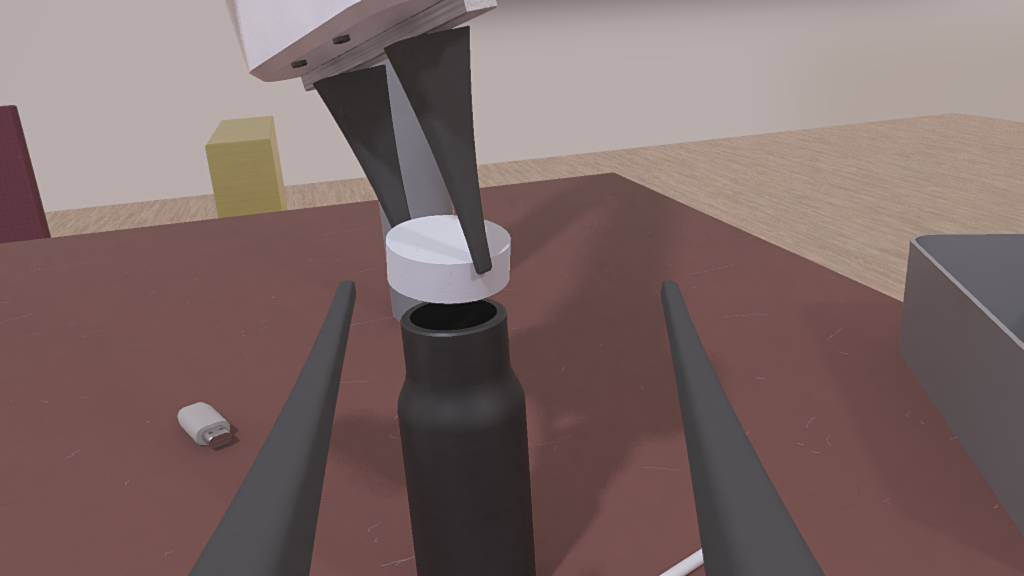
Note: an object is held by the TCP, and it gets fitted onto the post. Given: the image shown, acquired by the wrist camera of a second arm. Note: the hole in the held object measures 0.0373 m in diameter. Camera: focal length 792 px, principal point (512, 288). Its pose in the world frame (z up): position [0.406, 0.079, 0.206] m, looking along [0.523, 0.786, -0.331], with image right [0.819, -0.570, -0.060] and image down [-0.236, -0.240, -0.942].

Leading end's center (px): (448, 275)
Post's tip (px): (453, 313)
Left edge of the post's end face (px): (402, 318)
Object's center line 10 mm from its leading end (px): (448, 248)
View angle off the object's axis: 64.2°
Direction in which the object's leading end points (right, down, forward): [-0.03, 0.89, 0.45]
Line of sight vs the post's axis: 69.1°
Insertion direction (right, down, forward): [0.06, 0.94, 0.33]
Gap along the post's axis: 11.2 mm
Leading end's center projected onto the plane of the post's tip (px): (451, 306)
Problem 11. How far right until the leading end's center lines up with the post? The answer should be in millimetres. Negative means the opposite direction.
0.4
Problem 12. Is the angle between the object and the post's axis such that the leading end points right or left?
Left
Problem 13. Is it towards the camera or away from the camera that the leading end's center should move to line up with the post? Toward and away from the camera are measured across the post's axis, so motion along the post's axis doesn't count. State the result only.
Towards
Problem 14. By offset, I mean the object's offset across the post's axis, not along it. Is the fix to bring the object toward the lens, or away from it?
Toward the lens, 6.7 mm.
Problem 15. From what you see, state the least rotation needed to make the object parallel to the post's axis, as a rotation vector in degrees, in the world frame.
[-9, 0, 0]
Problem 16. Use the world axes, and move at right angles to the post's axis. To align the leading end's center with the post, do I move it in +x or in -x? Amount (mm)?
2.9 mm -x
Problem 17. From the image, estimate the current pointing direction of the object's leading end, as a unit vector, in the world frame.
[0.00, 0.16, -0.99]
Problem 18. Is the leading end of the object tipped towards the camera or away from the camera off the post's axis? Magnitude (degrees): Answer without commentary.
7.8° away
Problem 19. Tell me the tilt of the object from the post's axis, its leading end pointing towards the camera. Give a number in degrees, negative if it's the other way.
-7.8
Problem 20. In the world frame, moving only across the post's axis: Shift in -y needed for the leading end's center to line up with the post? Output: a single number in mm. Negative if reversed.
6.1
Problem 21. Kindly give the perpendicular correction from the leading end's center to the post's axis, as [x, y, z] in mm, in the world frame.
[-2.9, -6.1, 0.0]
